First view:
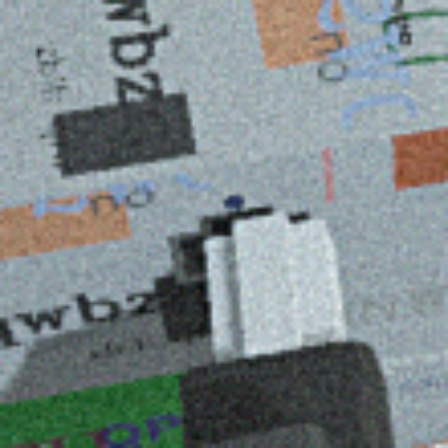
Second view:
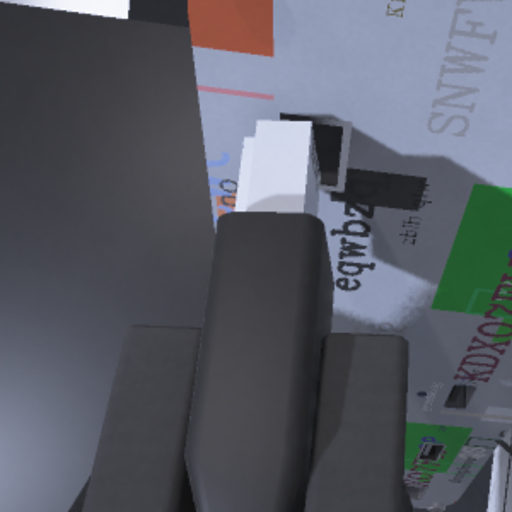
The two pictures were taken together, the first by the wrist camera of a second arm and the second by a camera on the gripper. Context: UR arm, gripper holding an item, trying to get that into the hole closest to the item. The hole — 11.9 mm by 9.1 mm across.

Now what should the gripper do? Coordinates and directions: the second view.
Tilt the item's back end 4° toward the camera, pivoting on its tip. Twist it 8° clockwise, as seen from its back end. Move the item 3.1 mm right and 2.7 mm away from the camera. Then guide it straight in.
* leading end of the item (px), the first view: x=271, y=244
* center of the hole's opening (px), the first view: x=241, y=248
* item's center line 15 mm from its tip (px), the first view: x=284, y=379
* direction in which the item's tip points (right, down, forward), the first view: [-0.11, -0.87, 0.48]
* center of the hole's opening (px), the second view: x=314, y=154
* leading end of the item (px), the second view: x=290, y=149
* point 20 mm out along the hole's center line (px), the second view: x=298, y=281
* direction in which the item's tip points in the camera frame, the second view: [0.03, -0.92, 0.40]
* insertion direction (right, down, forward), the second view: [0.05, -0.88, 0.47]
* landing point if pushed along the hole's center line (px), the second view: x=292, y=137
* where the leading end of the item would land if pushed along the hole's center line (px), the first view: x=267, y=226
